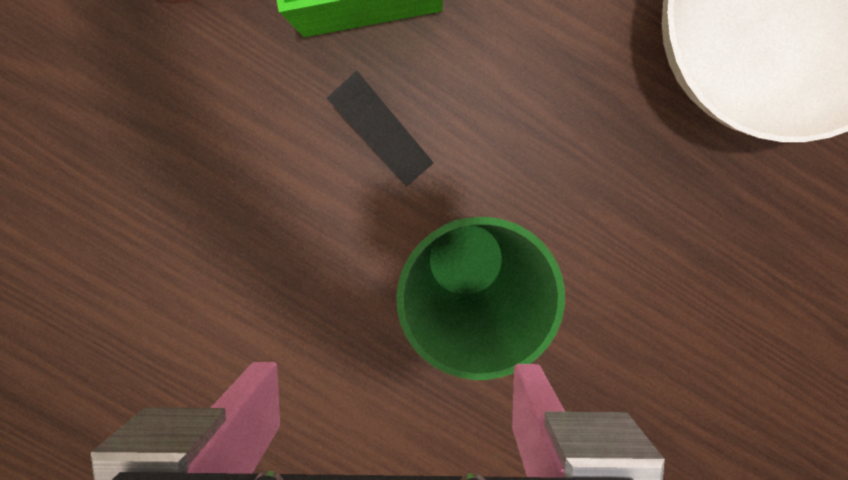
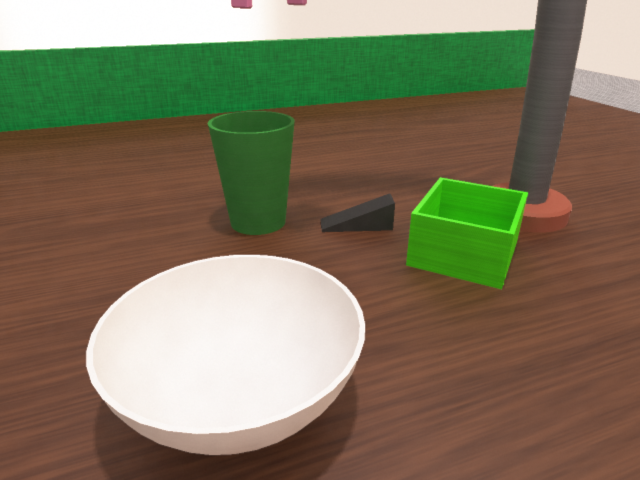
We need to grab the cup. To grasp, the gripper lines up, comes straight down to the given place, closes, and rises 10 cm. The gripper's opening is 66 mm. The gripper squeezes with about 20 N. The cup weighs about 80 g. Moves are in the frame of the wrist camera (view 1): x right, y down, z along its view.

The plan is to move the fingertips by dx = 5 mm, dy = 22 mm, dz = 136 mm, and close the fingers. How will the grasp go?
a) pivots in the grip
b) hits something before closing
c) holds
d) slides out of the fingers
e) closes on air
b

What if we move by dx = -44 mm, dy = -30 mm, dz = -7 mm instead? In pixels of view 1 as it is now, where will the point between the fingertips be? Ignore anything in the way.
(232, 289)

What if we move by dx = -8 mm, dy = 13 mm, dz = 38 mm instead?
(381, 394)

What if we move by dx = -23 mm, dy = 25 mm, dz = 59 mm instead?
(348, 408)

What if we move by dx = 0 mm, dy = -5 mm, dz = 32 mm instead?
(401, 350)

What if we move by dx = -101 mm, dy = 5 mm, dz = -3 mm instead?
(34, 415)

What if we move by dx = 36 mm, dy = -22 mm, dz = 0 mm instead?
(522, 315)

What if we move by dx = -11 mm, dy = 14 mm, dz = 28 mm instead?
(369, 408)

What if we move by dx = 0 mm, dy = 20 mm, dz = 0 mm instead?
(395, 465)
